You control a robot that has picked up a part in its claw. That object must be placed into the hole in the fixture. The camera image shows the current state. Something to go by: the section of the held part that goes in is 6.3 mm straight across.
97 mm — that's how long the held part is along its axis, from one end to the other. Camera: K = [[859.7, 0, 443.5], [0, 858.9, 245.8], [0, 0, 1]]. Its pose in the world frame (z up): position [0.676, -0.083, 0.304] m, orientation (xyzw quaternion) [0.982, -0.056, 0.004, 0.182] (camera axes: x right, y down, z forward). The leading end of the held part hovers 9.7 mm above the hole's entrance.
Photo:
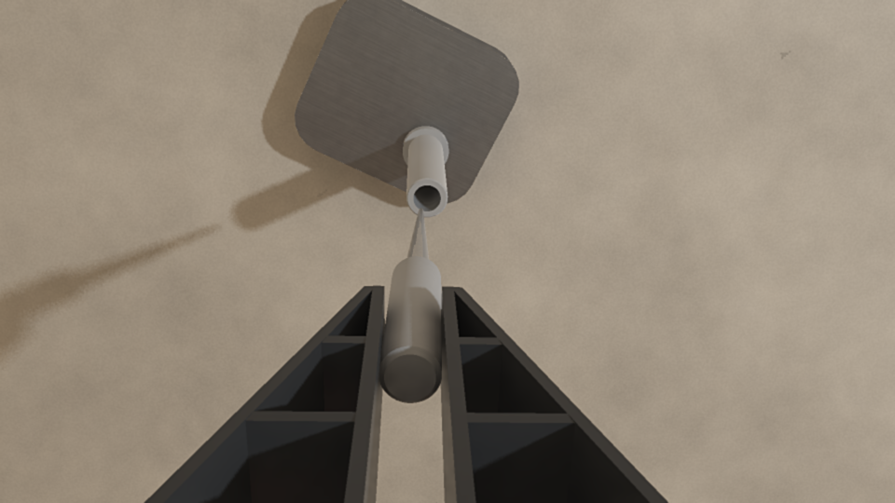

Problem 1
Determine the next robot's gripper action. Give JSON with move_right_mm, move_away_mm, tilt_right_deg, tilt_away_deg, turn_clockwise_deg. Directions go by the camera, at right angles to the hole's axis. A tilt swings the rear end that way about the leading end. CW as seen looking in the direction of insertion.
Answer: {"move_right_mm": 1.8, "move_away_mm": -0.3, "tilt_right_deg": 1, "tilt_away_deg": 2, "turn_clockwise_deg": 0}
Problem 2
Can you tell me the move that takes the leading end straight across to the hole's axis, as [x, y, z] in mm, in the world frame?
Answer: [1.8, 0.1, 0.0]
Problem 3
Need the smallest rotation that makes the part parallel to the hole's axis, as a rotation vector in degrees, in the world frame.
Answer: [2, 1, 0]
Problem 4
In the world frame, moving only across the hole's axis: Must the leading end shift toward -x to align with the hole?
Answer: no
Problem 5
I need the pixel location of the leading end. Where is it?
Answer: x=420, y=210
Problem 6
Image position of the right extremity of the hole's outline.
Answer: x=440, y=198
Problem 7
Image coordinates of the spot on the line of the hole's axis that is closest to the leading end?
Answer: x=427, y=209
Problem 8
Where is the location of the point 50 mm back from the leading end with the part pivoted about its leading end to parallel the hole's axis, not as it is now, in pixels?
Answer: x=421, y=283
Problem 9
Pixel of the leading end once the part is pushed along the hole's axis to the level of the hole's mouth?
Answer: x=420, y=199
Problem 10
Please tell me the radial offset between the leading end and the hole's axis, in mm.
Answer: 2 mm
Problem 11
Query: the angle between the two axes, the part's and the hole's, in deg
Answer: 2 degrees
